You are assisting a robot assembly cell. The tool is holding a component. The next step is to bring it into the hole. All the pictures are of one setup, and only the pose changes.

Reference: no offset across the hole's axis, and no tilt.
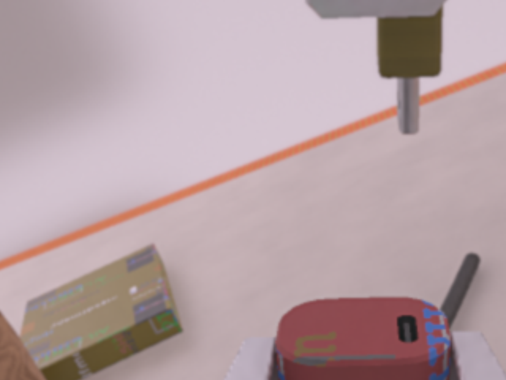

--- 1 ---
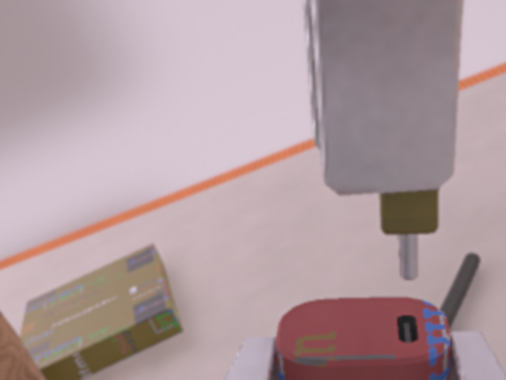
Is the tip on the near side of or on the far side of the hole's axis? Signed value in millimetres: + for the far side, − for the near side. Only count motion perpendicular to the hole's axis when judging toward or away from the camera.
0.1
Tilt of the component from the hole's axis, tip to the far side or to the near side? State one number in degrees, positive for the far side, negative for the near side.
0
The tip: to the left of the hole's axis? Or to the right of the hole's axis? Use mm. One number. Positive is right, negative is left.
0.1
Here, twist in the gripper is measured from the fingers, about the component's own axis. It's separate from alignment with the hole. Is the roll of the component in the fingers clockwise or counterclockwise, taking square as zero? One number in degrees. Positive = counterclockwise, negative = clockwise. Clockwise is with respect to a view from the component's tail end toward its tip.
-6
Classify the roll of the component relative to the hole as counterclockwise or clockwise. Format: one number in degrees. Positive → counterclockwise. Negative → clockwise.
0
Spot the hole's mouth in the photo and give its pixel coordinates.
(407, 328)
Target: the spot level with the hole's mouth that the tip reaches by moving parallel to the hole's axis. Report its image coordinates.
(407, 327)

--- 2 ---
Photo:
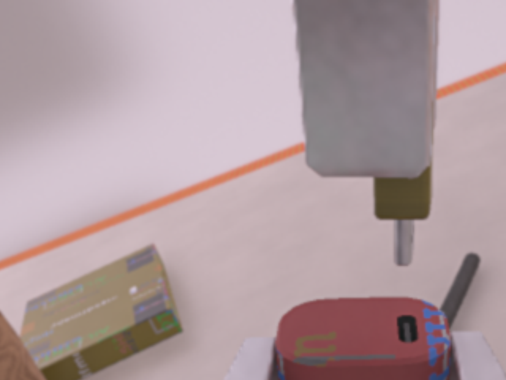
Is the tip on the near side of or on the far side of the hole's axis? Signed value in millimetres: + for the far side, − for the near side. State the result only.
4.0
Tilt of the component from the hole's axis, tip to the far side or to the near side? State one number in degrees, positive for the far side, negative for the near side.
-3
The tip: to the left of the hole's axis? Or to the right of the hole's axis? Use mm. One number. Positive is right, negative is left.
-0.5
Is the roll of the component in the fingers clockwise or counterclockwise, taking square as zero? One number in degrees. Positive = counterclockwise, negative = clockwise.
0
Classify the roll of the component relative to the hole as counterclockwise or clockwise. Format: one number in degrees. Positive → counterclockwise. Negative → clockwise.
-6
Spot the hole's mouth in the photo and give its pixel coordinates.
(407, 328)
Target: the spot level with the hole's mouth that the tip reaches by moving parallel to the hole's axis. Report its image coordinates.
(404, 315)

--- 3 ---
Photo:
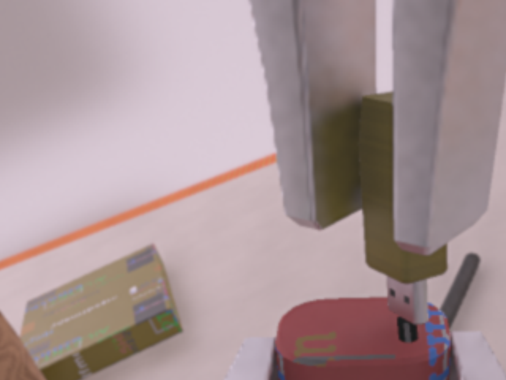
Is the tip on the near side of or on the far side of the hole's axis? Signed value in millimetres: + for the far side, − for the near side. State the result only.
0.0
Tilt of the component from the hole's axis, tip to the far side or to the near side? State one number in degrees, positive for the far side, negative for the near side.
-4
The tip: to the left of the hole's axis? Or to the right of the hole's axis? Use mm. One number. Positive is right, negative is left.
0.0
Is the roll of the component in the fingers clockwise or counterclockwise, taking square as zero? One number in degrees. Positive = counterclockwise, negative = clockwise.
-24
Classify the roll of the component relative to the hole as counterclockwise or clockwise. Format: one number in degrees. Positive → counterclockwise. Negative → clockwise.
31
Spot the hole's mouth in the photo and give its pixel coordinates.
(407, 328)
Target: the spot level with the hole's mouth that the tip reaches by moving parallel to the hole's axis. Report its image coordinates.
(407, 328)

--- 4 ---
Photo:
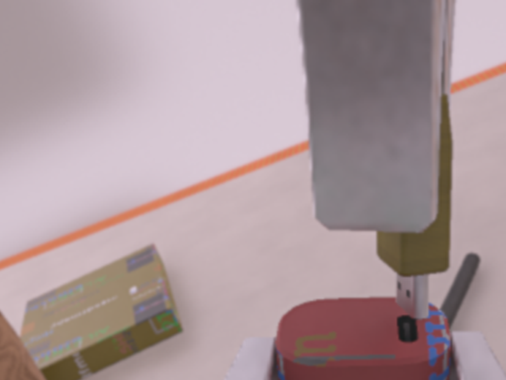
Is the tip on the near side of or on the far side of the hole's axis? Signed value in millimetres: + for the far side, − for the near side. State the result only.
2.1
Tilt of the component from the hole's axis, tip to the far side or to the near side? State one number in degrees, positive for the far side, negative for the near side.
-6
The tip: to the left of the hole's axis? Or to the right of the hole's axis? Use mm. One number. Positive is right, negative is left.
0.6
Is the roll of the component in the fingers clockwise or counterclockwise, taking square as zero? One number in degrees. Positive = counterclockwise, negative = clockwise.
28
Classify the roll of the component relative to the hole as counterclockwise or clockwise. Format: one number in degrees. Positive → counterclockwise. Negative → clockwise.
18
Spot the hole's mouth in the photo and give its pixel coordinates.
(407, 328)
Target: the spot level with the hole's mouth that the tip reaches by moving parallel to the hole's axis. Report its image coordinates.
(411, 321)

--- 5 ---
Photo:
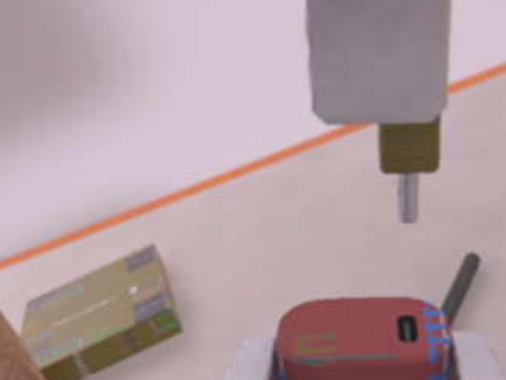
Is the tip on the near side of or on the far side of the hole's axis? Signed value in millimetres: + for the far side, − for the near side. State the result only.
0.0
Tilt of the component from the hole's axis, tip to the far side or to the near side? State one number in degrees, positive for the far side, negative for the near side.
0
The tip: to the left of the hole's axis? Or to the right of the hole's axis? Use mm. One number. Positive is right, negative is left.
0.0
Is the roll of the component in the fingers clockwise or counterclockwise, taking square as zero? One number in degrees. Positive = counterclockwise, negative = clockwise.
0
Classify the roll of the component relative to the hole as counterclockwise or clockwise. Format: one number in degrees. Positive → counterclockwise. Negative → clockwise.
0
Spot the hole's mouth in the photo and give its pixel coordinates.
(407, 328)
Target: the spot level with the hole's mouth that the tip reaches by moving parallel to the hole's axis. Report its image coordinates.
(407, 328)

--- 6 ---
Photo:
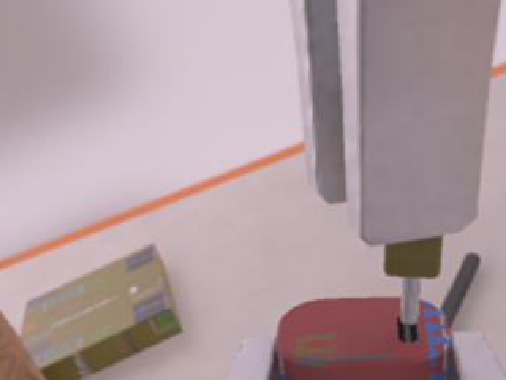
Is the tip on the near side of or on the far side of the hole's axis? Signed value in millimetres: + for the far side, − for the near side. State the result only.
-2.1
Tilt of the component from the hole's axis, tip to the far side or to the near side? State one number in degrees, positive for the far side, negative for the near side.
-8
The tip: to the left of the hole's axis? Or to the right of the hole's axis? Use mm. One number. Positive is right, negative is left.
0.3
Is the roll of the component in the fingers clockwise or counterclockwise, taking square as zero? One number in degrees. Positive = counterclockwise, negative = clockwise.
-25
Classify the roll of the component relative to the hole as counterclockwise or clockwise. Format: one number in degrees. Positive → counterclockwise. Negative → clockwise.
-5
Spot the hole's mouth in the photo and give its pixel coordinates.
(407, 328)
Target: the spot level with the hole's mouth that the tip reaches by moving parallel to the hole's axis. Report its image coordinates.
(409, 335)

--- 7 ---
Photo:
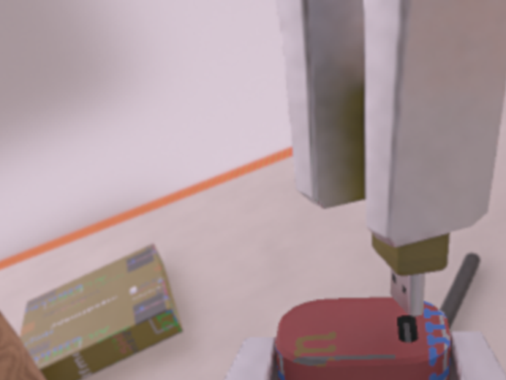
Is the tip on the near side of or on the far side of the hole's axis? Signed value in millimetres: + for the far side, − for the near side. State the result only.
0.0
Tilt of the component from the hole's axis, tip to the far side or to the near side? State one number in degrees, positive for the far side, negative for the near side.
1
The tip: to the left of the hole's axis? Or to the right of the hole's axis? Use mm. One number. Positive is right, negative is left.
-0.2
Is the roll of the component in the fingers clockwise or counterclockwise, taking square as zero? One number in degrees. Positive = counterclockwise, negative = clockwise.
-14
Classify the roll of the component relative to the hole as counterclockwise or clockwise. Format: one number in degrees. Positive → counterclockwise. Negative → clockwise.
20
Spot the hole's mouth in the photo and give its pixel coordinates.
(407, 328)
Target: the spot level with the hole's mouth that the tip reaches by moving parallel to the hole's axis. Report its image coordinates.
(406, 328)
